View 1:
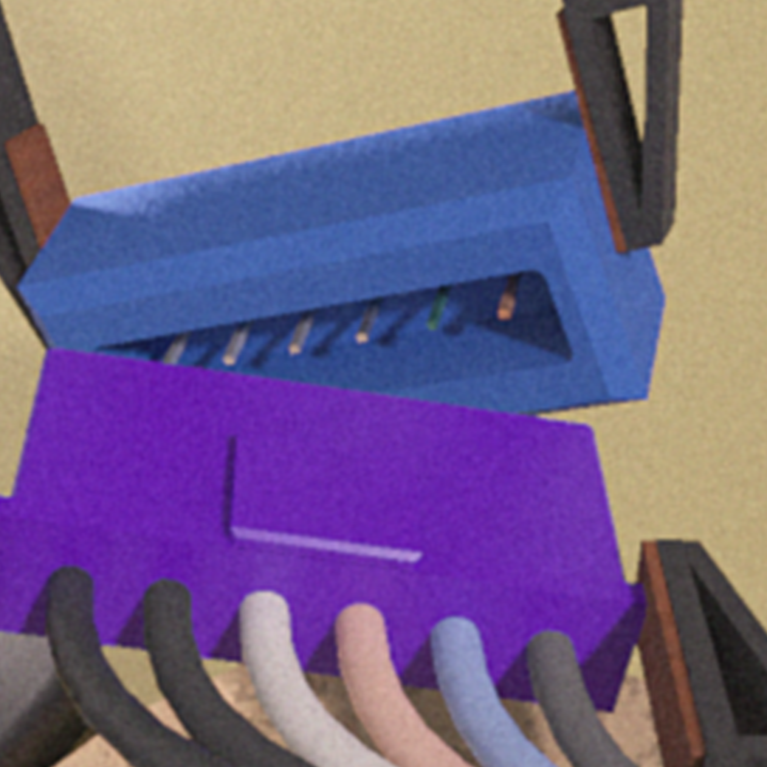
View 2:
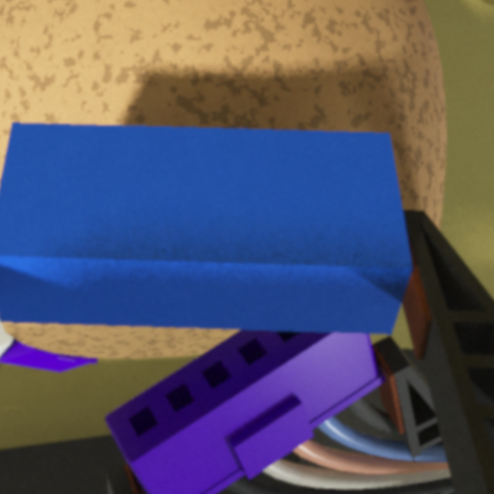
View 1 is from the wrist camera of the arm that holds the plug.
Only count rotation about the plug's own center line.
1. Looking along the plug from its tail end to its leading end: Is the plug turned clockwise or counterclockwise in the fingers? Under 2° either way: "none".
Clockwise
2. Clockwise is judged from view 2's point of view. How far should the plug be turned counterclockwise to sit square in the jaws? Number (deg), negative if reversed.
-8
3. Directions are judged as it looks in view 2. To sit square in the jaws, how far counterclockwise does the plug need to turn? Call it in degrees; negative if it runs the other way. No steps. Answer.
-8
